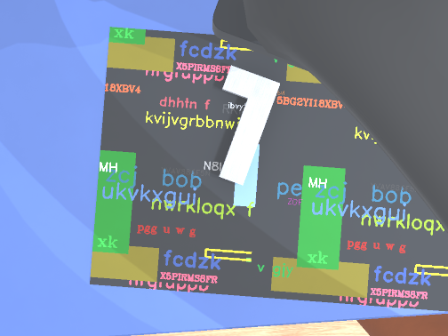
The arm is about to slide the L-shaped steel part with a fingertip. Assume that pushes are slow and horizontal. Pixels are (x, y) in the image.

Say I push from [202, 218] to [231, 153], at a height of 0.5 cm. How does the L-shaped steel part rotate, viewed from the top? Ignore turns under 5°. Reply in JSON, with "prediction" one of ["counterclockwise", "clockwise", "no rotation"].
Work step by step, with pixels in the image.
In the image, it goes mostly up.
The center of mass is at [247, 120].
The push's line passes through the center of mass.
Pushing up, through the center of mass, slides it with almost no turn.
Answer: {"prediction": "no rotation"}
